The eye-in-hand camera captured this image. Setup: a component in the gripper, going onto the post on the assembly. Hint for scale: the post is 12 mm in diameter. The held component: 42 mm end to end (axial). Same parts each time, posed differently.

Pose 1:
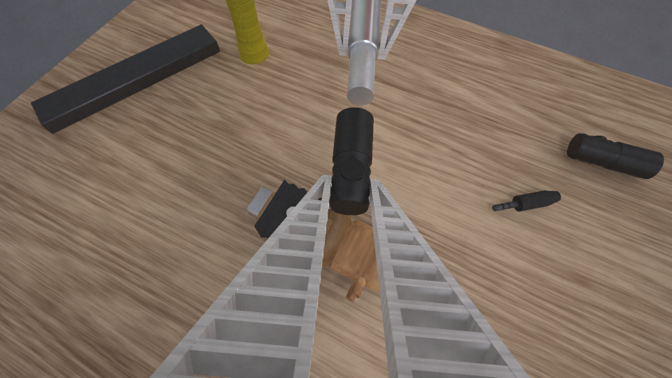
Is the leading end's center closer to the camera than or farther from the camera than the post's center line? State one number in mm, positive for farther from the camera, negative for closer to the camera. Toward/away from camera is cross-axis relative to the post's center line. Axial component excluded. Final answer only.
1
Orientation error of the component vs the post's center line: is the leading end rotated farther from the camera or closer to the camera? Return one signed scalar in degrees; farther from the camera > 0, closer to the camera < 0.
0
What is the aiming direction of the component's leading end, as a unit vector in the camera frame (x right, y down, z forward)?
[0.08, -0.89, 0.44]

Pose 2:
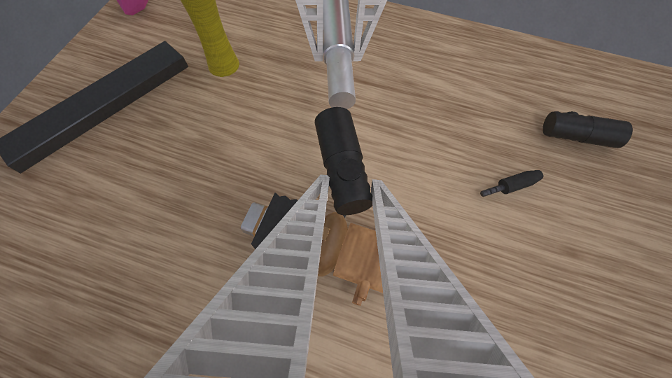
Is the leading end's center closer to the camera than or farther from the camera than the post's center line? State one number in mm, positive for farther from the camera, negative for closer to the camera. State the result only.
0
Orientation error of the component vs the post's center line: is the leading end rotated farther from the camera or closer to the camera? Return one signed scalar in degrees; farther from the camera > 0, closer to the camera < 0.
-1
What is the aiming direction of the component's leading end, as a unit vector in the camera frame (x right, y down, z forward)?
[-0.20, -0.89, 0.41]

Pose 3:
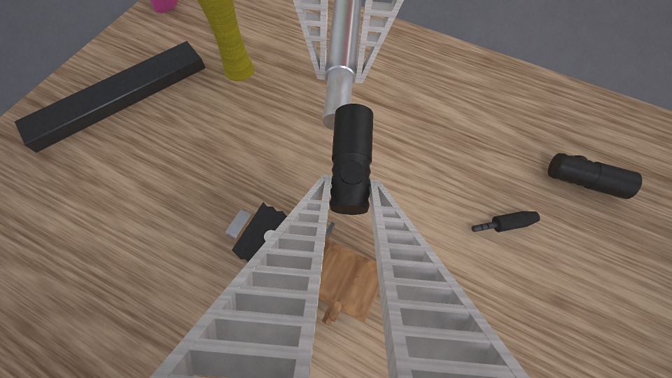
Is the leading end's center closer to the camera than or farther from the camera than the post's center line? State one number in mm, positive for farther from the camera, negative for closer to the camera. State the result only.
-9
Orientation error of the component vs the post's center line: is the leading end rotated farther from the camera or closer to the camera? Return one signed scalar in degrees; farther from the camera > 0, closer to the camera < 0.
-8
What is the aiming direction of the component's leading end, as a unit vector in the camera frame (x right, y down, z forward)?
[0.06, -0.95, 0.31]

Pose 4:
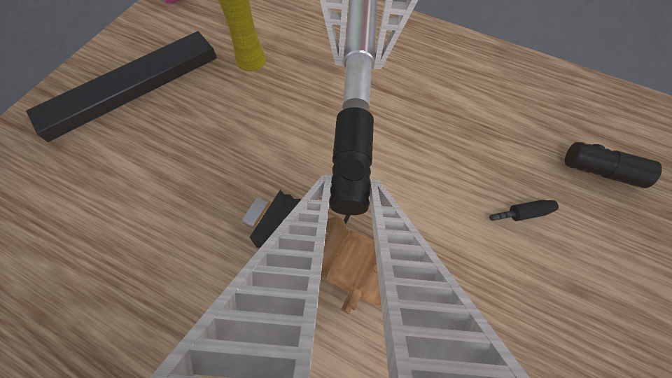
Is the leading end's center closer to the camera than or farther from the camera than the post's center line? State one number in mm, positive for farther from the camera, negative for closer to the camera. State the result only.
0
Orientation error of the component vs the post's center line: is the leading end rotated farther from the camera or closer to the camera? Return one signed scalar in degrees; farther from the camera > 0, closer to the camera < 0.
0
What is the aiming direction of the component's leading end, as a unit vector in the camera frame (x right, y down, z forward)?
[0.08, -0.89, 0.44]
